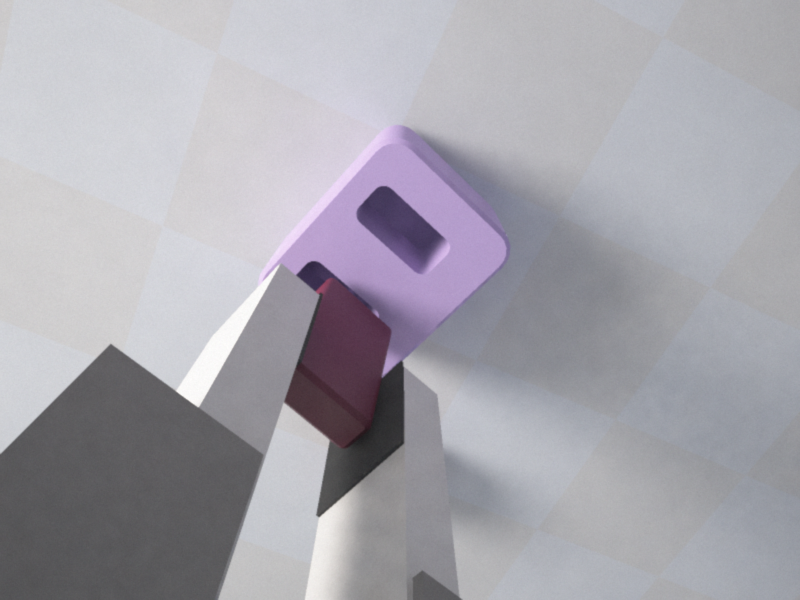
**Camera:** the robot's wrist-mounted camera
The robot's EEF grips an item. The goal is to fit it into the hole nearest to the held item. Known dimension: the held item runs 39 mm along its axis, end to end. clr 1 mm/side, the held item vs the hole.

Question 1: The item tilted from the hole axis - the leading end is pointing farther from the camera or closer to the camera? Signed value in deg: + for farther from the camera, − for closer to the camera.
-1

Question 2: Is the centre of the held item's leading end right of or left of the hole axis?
Right

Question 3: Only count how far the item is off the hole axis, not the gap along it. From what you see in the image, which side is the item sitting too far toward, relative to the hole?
The right

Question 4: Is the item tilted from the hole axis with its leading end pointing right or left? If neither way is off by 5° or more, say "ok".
ok

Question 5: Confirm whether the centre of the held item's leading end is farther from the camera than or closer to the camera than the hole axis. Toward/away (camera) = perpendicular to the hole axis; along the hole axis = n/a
Farther
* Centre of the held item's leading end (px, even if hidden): [352, 313]
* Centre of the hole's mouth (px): [334, 302]
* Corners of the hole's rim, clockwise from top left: [313, 256], [383, 316], [354, 345], [284, 287]
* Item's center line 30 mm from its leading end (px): [326, 379]
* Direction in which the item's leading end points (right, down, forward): [0.08, -0.38, 0.92]
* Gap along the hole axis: 1.6 mm
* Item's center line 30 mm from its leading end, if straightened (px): [336, 379]
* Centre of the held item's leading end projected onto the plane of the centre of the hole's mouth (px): [352, 311]
